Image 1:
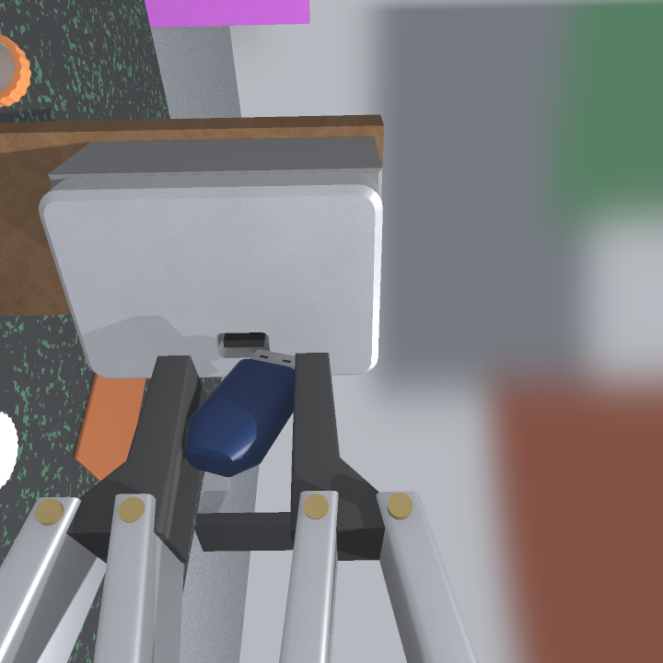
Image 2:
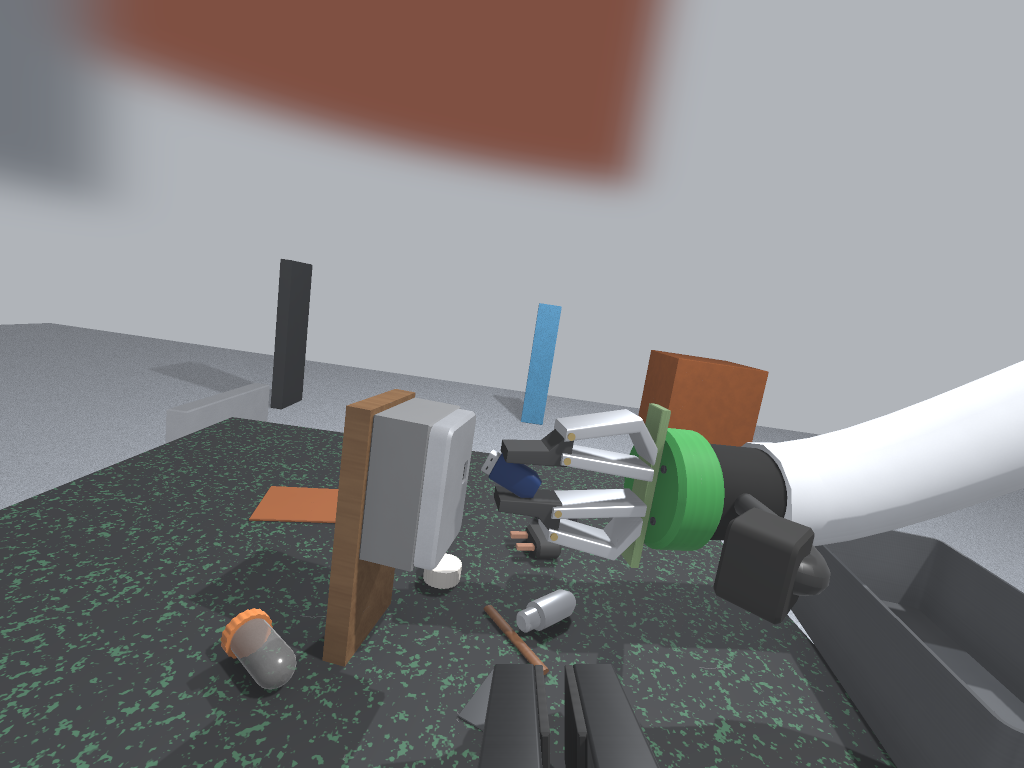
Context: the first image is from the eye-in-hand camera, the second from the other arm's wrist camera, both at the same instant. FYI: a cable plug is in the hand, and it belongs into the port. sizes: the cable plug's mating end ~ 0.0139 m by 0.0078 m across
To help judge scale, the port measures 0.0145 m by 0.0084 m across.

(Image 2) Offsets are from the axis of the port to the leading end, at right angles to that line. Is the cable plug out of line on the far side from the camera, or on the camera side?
On the camera side, 6.4 mm.
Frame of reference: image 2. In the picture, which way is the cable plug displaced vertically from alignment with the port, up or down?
Up
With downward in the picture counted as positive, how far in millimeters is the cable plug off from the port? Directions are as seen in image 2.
-10.1 mm
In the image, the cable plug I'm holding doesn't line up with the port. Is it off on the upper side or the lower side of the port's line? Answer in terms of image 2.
upper
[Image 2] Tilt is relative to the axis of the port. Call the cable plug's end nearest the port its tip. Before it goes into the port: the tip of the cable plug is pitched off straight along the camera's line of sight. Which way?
Toward the lens
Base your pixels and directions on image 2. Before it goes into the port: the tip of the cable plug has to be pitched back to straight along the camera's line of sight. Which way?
Away from the lens
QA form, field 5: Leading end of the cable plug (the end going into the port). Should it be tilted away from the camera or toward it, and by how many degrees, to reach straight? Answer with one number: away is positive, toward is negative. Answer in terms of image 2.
5.7°
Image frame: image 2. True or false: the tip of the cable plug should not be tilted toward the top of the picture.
True
